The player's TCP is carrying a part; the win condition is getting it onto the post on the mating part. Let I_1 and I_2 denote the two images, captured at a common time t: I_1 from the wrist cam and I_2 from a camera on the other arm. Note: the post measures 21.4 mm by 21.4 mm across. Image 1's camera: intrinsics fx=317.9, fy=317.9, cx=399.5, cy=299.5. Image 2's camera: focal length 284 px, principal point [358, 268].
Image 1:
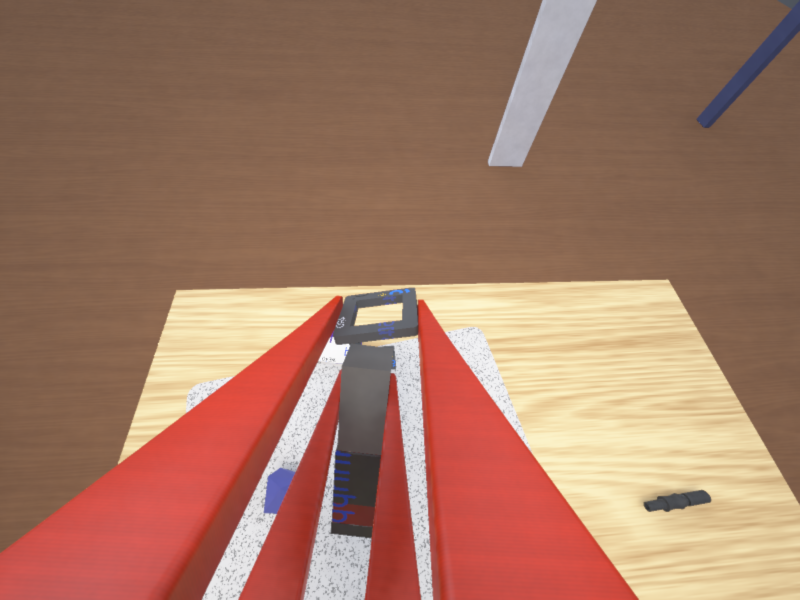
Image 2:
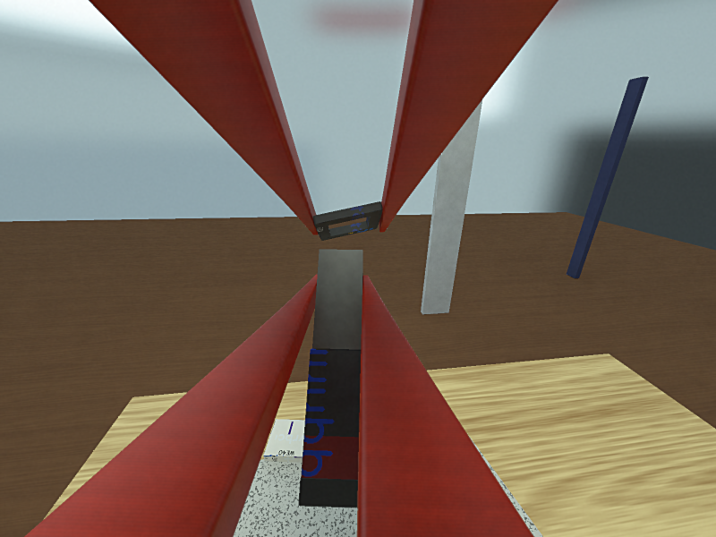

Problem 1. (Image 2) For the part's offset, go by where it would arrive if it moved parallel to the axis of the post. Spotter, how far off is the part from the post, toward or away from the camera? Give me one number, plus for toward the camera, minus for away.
-3 mm
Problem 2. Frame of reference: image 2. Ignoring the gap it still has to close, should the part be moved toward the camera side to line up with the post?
Yes
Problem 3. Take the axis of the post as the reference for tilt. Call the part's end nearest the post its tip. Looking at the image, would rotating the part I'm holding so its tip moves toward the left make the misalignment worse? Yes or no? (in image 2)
No
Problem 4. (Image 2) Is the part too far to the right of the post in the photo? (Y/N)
Y
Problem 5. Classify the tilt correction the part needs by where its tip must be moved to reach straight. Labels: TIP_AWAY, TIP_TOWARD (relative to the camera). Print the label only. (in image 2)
TIP_TOWARD
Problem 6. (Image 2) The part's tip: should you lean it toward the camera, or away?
toward
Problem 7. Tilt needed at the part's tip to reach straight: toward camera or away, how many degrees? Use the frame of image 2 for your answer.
Toward, 10°
